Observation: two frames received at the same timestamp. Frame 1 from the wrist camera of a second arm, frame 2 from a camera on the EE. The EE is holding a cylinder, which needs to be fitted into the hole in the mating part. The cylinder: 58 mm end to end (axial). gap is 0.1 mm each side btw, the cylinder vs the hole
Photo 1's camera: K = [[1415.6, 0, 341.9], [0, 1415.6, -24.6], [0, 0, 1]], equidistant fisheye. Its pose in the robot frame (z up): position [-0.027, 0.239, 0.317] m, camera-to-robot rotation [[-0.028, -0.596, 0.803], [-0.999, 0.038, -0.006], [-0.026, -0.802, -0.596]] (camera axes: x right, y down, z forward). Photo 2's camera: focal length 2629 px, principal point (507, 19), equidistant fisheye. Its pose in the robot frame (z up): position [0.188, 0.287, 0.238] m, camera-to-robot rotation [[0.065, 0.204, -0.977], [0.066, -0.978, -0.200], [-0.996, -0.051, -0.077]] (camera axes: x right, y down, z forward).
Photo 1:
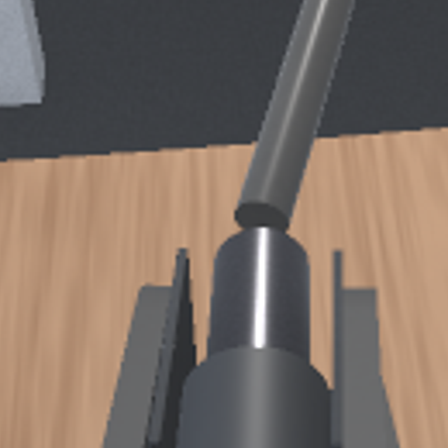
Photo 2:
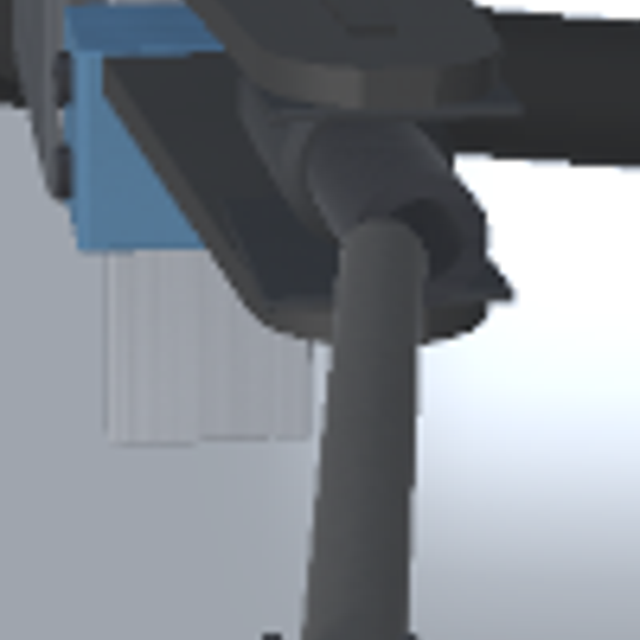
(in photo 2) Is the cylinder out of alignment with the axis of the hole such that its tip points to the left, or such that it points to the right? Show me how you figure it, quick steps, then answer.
Tip at (382, 256)
30 mm back along its center line: (358, 587)
If it were straight, that would be at (515, 459)
The difference has a component of 152.7 px to the left
At about 22.42 px/mm, that's 152.7 / 22.42 = 6.8 mm
Its back end leans asin(6.8 / 30) = 13° that way, so its tip points to the right
Answer: right
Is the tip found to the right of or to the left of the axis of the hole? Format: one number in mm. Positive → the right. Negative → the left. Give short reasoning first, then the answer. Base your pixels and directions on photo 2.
Tip at (382, 256), hole at (421, 240)
Gap along the axis ≈ 2.5 mm
Pushed straight in, it lands at (373, 242)
Its miss has a component of 48.0 px to the left
Scale that way ≈ 17.85 px/mm
Offset = 48.0 / 17.85 = 2.7 mm
Answer: -2.7
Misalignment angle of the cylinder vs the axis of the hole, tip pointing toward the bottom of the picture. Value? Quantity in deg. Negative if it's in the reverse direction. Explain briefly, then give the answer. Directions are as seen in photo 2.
Tip at (382, 256)
30 mm back along its center line: (358, 587)
If it were straight, that would be at (515, 459)
The difference has a component of 126.7 px toward the bottom of the picture
At about 20.82 px/mm, that's 126.7 / 20.82 = 6.1 mm
Its back end leans asin(6.1 / 30) = 12° that way, so its tip points toward the top of the picture
Answer: -12
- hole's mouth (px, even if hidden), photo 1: (261, 266)
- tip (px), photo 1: (261, 220)
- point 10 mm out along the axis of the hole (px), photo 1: (264, 194)
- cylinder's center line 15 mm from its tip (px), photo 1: (300, 93)
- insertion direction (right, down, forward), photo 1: [0.02, 0.45, -0.89]
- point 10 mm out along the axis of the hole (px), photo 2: (461, 296)
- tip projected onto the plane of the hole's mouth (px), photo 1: (260, 239)
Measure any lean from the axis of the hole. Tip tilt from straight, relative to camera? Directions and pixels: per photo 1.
14° away from the camera.
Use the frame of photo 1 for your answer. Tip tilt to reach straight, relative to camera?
14° toward the camera.
